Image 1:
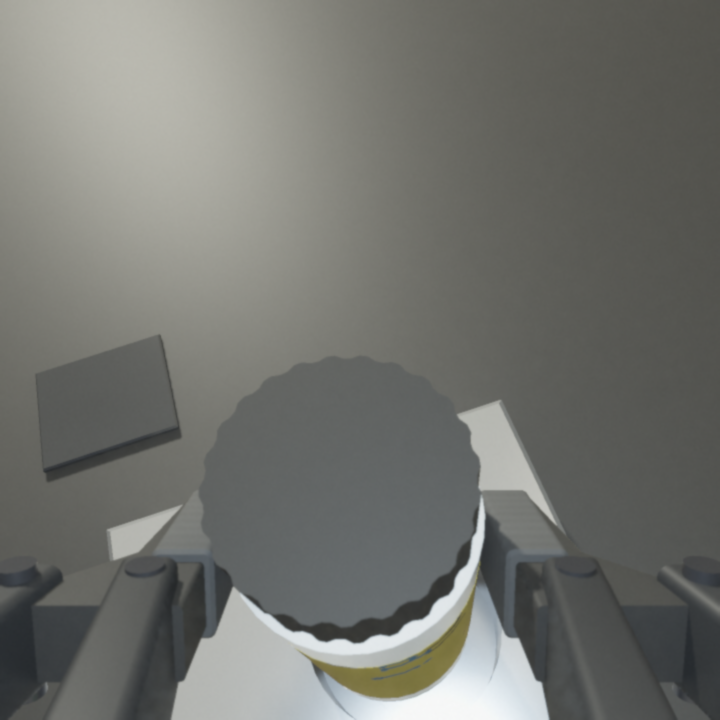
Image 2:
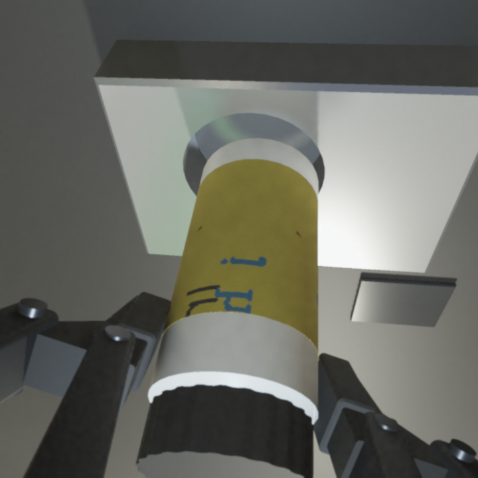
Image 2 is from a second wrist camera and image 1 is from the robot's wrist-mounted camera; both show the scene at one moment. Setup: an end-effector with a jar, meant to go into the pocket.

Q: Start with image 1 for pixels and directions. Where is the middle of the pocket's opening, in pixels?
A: (402,623)

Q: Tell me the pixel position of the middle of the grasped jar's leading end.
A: (389,614)

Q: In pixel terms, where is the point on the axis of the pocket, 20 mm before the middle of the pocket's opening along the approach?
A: (397,605)

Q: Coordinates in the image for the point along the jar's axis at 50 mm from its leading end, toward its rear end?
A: (367,557)

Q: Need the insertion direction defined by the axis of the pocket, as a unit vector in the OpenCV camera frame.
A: [0.10, 0.51, 0.86]

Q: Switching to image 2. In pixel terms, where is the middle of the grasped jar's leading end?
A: (260,181)

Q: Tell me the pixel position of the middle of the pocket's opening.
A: (252,174)

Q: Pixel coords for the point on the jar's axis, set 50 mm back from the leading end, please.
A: (243,316)

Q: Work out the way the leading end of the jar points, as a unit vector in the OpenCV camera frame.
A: [0.11, -0.75, 0.65]

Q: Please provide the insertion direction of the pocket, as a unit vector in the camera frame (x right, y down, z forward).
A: [0.12, -0.75, 0.65]

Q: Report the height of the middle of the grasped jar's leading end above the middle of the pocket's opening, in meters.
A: 0.0003 m

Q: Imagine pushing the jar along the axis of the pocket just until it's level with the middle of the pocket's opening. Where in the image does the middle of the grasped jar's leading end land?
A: (260,180)

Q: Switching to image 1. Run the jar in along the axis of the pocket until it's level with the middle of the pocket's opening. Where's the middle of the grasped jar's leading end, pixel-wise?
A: (389,614)

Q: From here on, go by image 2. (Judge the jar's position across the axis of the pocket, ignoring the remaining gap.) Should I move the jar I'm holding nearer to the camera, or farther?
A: I should move it nearer.

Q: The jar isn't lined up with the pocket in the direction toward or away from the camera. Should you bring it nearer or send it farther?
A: Nearer

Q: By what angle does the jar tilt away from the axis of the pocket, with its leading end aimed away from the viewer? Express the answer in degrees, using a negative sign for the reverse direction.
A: -0.1

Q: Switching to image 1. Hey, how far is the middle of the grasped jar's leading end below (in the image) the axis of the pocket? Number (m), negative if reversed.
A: -0.0019

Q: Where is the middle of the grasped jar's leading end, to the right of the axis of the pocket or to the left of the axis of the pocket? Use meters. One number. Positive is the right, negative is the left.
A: -0.0030

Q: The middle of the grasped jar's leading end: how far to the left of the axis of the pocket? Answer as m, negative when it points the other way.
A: 0.0030
